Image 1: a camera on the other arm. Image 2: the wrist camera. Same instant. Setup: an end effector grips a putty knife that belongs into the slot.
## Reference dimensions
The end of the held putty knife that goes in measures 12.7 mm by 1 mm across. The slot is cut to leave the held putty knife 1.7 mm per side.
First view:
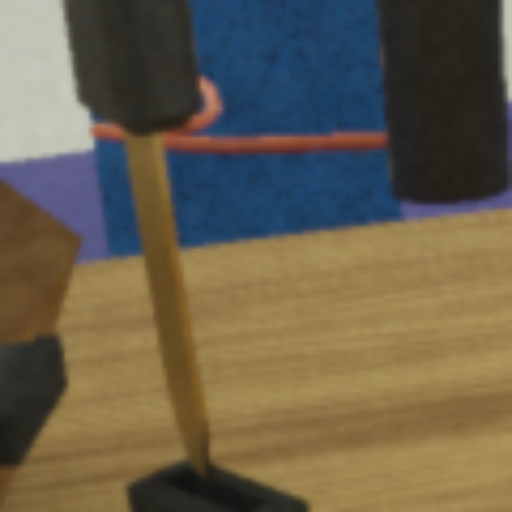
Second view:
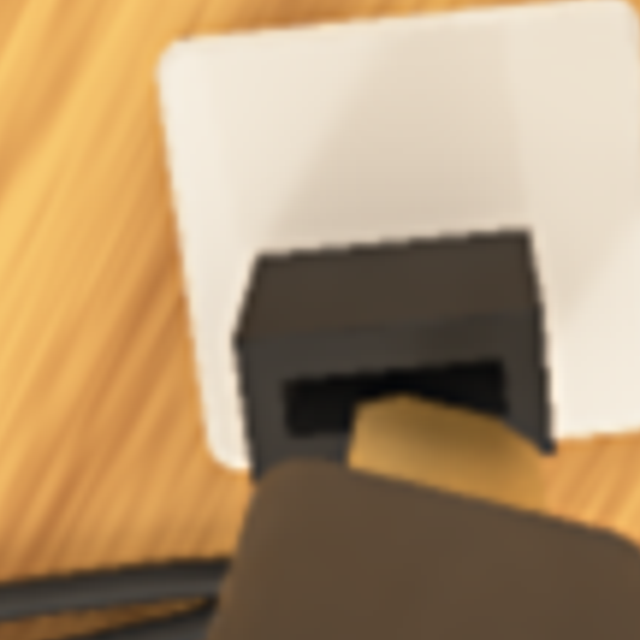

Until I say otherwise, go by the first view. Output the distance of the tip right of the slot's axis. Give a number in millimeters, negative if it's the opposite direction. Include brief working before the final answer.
Tip at (199, 470), slot at (213, 491)
Gap along the axis ≈ 1.4 mm
Pushed straight in, it lands at (201, 480)
Its miss has a component of 10.7 px left
Scale that way ≈ 8.29 px/mm
Offset = 10.7 / 8.29 = 1.3 mm
=> -1.3

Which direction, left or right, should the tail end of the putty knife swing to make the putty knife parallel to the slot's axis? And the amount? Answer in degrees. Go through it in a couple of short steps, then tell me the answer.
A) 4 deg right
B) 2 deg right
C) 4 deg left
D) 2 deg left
Tip at (199, 470)
50 mm back along its center line: (130, 57)
If it were straight, that would be at (145, 54)
The difference has a component of 14.9 px left
At about 9.09 px/mm, that's 14.9 / 9.09 = 1.6 mm
Its tail end leans asin(1.6 / 50) = 2° that way, so its tip points right
=> B

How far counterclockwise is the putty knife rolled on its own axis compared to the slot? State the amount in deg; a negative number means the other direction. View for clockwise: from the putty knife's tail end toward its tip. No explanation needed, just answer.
-19

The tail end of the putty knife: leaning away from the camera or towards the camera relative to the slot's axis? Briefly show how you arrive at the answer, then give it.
If it were straight, the putty knife would be seen about 66° from end-on
It's seen about 65° from end-on
Its tail end leans 66 - 65 = 1° towards the camera, so its tip points away from the camera
=> towards

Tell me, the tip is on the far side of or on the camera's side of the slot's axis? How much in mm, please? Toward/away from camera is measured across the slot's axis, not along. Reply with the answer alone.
far side, 3.6 mm

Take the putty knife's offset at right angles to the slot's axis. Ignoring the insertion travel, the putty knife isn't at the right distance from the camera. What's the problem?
It's too far from the camera.
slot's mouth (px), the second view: (395, 398)
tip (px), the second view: (448, 411)
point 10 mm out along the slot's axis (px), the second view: (393, 434)
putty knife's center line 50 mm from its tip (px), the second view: (446, 603)
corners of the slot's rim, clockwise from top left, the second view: (279, 379), (504, 357), (510, 417), (287, 439)
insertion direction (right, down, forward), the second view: [-0.02, -0.43, 0.90]
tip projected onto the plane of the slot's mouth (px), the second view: (448, 406)

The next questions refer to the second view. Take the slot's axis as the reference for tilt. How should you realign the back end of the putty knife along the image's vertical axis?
Tilt it down

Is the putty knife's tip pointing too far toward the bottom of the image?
Yes
